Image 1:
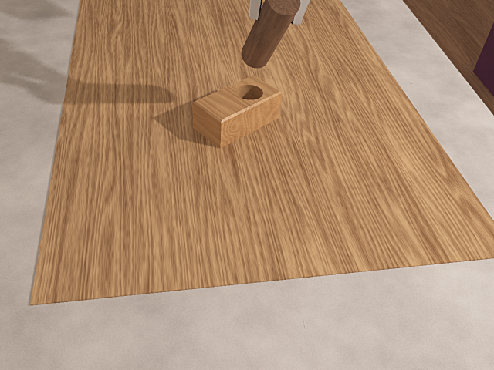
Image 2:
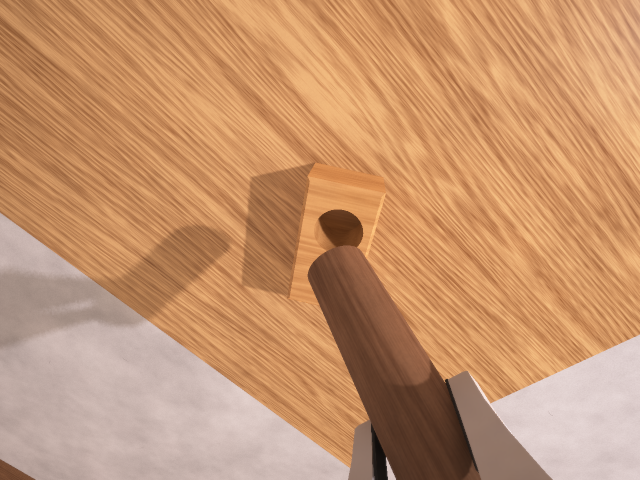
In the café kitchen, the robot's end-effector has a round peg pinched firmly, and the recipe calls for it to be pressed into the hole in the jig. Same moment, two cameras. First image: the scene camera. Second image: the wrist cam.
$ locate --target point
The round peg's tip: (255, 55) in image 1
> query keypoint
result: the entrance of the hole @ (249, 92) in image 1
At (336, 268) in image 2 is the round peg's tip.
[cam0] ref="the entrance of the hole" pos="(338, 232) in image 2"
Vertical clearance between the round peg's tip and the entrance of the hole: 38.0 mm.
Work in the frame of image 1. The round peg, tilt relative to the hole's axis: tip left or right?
Left
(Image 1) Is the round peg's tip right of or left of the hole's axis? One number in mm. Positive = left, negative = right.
-2.5
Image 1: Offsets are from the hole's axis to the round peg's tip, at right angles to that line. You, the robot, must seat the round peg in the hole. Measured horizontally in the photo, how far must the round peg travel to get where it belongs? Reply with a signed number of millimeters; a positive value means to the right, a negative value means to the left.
-2.5 mm
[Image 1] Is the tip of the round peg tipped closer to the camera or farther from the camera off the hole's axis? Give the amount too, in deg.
Farther, 30.5°
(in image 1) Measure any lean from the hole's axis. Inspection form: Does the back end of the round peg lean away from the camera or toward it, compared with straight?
The back end leans 30.5° toward the camera.
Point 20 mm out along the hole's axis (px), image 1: (250, 73)
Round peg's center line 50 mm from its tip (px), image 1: (271, 23)
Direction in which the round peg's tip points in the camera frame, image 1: [-0.24, 0.25, 0.94]
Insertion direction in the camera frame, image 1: [-0.06, 0.72, 0.69]
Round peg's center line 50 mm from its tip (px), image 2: (397, 382)
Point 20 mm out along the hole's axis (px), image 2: (335, 250)
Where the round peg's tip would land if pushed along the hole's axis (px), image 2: (342, 229)
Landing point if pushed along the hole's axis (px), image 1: (252, 92)
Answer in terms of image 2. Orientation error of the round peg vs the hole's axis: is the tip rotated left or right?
Left
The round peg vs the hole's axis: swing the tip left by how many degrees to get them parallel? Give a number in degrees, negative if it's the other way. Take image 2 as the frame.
-29.3
